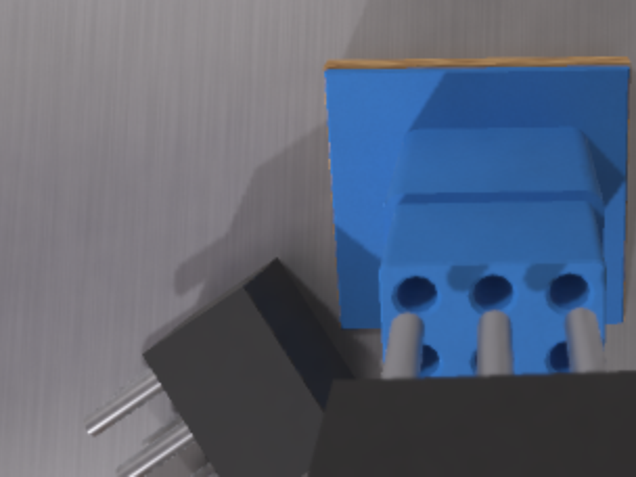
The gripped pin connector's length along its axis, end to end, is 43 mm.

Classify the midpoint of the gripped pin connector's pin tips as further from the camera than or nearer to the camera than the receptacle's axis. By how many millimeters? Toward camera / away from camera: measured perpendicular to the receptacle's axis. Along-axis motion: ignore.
Nearer, 4.6 mm

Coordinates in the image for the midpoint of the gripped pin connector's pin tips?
(495, 363)

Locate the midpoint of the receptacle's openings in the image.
(493, 329)

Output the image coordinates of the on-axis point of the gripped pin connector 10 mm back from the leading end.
(495, 413)

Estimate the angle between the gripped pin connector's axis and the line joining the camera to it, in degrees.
36°

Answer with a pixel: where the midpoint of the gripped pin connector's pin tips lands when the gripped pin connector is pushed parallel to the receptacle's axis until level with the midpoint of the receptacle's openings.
(495, 303)

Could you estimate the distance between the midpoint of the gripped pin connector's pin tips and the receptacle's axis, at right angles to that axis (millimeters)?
4.6 mm
